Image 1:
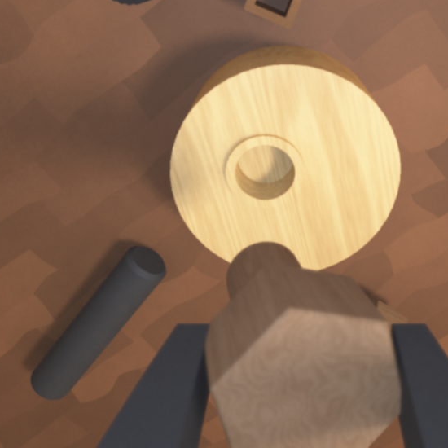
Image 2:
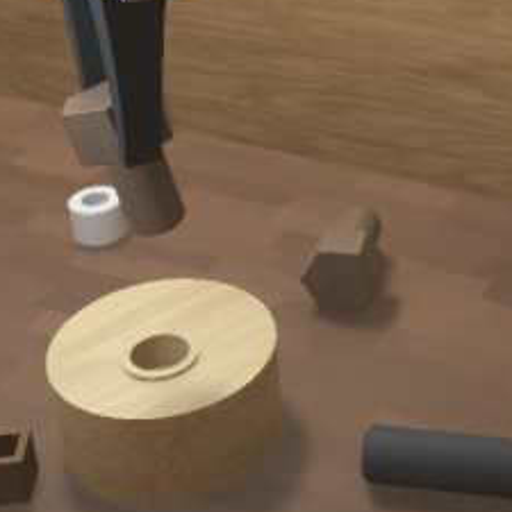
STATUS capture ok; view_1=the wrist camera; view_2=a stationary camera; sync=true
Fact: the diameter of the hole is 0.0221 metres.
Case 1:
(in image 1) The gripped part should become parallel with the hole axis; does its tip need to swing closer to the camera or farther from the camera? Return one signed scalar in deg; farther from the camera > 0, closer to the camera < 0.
-10

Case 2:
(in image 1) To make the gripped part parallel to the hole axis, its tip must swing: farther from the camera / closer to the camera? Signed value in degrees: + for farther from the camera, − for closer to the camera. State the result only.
-10

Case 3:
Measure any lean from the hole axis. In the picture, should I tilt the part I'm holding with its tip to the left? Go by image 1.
No

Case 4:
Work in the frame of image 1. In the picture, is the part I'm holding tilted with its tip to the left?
Yes

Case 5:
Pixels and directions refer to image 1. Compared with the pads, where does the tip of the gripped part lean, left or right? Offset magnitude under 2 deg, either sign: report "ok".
Left

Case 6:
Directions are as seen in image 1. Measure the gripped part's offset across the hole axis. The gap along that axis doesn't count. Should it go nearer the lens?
Yes

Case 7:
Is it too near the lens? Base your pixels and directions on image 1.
No

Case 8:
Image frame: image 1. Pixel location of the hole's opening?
[265, 173]

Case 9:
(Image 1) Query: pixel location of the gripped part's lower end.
[262, 273]

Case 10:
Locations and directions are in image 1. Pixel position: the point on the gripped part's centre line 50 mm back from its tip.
[311, 392]

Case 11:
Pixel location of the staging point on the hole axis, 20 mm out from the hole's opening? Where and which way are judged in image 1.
[264, 197]

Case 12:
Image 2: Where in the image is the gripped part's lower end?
[160, 225]

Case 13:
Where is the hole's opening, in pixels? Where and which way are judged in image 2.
[159, 352]

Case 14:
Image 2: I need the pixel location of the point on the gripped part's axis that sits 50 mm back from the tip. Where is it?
[111, 98]

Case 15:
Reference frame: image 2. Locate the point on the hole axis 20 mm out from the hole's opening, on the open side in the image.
[153, 307]

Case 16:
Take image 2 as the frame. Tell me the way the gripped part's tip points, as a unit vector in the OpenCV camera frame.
[0.27, 0.90, 0.33]

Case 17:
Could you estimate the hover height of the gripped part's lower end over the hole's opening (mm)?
53.3 mm

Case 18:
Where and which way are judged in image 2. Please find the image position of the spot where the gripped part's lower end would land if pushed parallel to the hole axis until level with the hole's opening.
[176, 346]

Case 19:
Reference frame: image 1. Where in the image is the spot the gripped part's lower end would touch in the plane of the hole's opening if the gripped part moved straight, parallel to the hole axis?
[265, 188]

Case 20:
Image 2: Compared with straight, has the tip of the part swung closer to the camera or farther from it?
closer

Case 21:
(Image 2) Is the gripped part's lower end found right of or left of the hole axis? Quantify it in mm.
Right, 6.3 mm
